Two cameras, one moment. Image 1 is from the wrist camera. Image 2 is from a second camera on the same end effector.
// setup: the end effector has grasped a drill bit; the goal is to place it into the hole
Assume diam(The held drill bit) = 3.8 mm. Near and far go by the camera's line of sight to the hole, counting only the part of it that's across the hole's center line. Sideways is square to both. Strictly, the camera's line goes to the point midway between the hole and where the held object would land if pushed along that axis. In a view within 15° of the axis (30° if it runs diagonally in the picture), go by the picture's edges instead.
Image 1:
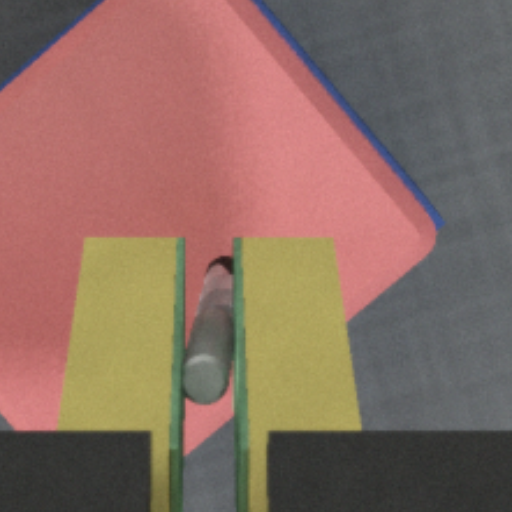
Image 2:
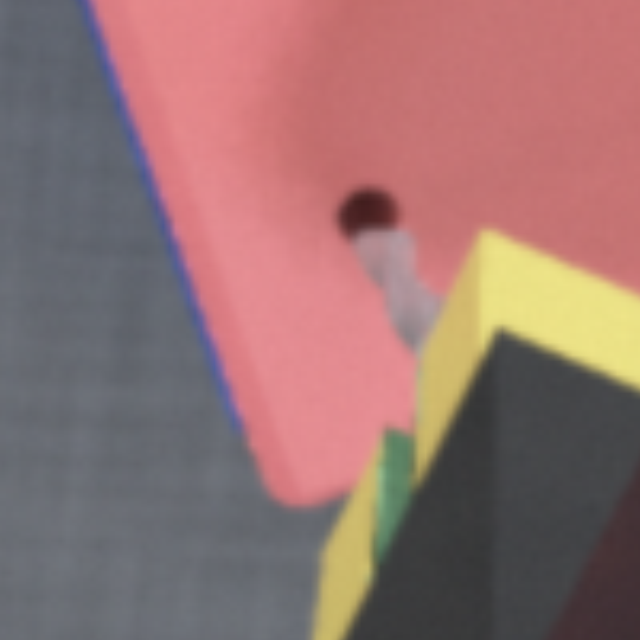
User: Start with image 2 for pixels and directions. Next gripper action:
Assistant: It's lined up and straight, so guide it straight in.
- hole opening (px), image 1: [225, 276]
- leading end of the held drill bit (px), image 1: [223, 281]
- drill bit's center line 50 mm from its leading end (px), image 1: [205, 374]
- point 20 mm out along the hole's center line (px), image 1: [219, 306]
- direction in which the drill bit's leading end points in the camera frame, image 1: [0.03, -0.17, 0.98]
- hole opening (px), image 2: [368, 217]
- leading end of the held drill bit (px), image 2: [382, 241]
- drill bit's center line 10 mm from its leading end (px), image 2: [417, 309]
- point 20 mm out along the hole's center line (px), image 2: [439, 354]
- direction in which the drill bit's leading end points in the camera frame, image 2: [-0.24, -0.47, 0.85]
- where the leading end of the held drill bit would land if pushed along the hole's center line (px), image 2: [369, 215]
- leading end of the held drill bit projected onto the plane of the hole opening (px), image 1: [224, 276]
